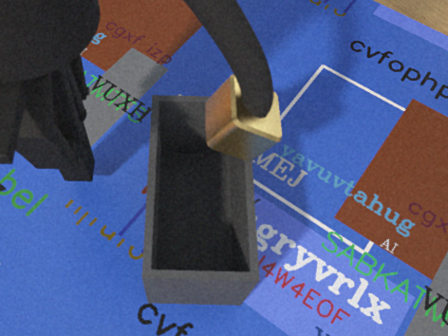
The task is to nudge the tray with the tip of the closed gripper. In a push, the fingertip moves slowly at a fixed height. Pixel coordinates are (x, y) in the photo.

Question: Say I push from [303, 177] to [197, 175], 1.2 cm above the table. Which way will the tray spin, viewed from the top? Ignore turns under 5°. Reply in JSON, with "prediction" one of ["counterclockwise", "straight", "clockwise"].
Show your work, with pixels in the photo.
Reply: In the photo, it goes mostly left.
The center of mass is at [196, 205]. Projected to the push's height, it's at [195, 213].
The push's line passes above the center of mass.
Pushing left, above the center of mass, turns it counterclockwise.
Answer: {"prediction": "counterclockwise"}
